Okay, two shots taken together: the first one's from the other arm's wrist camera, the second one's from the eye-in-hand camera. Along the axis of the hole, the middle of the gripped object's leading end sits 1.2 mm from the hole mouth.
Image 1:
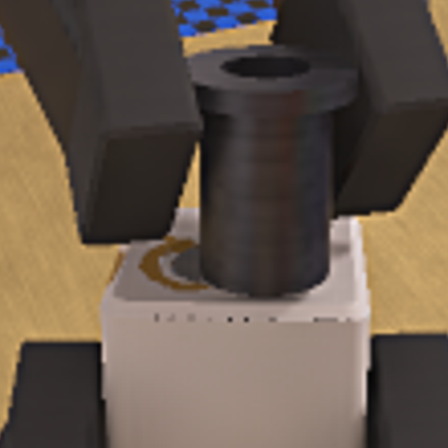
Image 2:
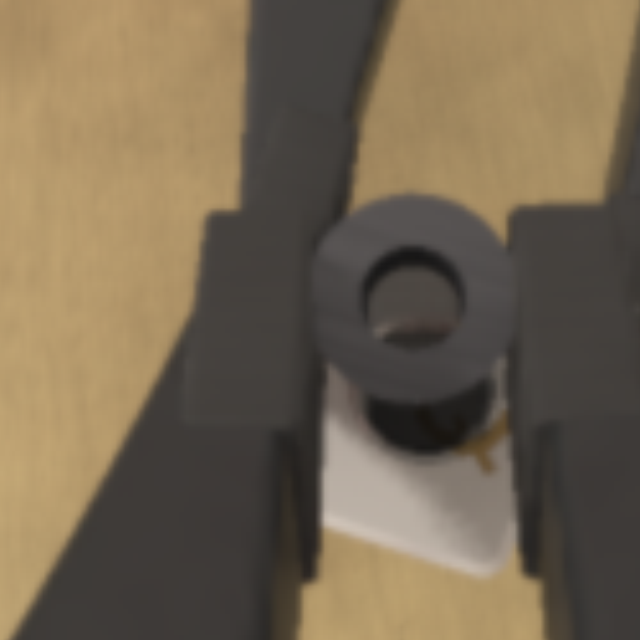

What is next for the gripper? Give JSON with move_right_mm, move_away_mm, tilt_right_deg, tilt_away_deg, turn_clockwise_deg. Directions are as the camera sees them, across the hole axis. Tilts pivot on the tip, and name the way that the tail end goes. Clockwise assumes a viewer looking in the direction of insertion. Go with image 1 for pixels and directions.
{"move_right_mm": -2.7, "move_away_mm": 5.6, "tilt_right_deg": 0, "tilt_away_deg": 0, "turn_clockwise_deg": 0}
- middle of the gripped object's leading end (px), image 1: [265, 270]
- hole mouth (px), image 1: [233, 257]
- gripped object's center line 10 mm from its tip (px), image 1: [265, 158]
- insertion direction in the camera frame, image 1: [0.00, 0.97, 0.23]
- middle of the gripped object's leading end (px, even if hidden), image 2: [413, 312]
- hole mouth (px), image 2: [426, 388]
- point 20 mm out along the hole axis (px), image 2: [428, 385]
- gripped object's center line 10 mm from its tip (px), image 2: [413, 304]
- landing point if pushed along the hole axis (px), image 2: [413, 313]
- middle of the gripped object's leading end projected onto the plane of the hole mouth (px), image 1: [265, 283]
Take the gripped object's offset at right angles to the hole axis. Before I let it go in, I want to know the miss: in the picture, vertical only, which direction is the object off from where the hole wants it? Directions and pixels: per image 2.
Up
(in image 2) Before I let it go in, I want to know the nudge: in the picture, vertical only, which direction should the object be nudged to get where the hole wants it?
Down
